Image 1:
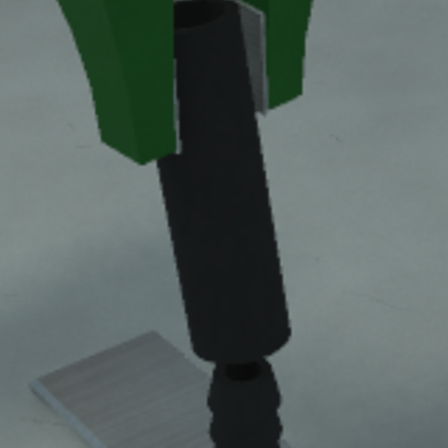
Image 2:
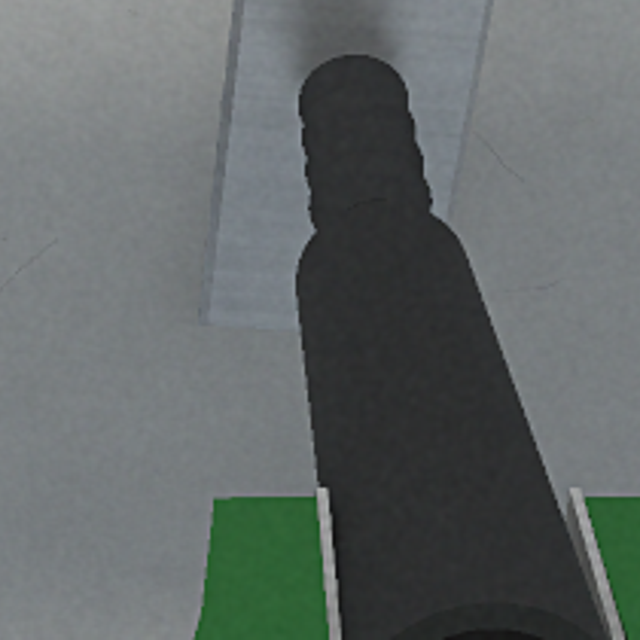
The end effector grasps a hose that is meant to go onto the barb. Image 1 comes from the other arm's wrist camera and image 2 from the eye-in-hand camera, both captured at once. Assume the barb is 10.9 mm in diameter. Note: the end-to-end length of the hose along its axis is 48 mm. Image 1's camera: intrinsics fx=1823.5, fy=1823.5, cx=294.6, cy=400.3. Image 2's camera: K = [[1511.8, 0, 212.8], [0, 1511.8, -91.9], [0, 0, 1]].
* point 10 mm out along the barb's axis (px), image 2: [389, 317]
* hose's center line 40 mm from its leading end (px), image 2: [461, 613]

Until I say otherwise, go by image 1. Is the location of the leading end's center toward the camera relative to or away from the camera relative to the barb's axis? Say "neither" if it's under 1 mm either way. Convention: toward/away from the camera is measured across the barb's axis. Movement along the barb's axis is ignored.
neither

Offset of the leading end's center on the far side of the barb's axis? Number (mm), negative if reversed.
-0.1
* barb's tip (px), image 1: [242, 370]
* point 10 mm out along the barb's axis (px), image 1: [240, 313]
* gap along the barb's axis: 5.2 mm
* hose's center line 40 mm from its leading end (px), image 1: [195, 76]
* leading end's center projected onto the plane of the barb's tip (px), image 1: [243, 370]

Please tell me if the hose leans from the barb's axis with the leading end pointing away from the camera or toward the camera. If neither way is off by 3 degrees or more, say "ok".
toward

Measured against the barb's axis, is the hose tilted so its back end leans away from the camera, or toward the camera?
away
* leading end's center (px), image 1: [241, 341]
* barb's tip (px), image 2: [376, 241]
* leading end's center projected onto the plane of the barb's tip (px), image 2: [376, 242]
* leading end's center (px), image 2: [382, 281]

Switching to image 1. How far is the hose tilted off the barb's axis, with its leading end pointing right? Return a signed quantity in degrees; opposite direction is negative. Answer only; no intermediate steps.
6
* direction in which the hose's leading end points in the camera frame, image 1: [0.14, 0.86, 0.49]
